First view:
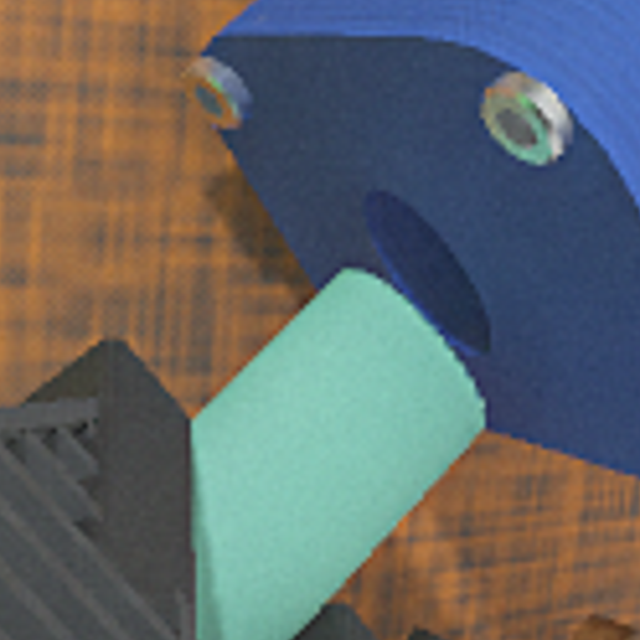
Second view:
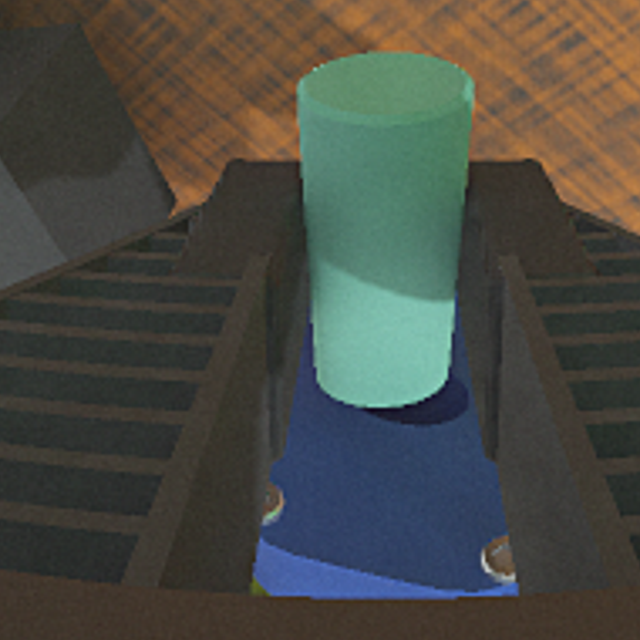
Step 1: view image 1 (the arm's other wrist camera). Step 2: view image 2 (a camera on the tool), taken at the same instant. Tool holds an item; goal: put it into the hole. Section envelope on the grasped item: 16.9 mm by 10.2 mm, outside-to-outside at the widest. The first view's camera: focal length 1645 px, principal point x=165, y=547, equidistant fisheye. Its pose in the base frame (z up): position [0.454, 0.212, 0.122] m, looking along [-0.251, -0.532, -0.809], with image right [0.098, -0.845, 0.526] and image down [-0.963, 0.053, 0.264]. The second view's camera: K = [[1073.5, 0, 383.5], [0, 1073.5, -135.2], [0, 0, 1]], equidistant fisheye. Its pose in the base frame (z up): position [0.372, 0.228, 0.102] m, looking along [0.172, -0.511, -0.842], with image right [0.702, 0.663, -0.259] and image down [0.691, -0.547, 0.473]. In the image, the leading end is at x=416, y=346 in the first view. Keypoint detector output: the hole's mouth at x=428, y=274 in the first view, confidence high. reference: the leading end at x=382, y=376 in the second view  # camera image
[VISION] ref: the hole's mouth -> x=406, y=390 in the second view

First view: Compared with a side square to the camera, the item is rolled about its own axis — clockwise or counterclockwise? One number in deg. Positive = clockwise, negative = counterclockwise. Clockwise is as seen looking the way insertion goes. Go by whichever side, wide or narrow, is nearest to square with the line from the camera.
17
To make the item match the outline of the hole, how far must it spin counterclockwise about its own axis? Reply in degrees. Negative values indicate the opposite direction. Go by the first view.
-19
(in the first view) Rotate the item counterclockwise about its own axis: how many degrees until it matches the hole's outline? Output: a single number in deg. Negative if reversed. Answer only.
-19
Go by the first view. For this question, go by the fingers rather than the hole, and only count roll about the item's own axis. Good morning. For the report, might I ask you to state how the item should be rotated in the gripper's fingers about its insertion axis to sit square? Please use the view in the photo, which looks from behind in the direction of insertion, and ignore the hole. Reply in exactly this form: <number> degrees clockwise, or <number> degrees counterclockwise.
4 degrees clockwise
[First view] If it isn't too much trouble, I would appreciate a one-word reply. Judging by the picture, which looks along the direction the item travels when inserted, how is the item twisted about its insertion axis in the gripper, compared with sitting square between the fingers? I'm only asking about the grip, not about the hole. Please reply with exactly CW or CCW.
CCW
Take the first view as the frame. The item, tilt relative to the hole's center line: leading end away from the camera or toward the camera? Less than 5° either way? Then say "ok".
ok
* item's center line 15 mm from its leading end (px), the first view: x=291, y=478
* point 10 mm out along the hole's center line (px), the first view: x=345, y=358
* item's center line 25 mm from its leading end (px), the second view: x=383, y=262
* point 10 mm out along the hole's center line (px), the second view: x=407, y=349
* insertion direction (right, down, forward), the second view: [0.00, 0.87, 0.49]
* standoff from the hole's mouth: 5 mm
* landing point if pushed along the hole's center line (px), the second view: x=382, y=396
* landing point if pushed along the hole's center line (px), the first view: x=457, y=304
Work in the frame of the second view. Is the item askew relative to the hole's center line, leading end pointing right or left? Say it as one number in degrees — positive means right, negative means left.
0
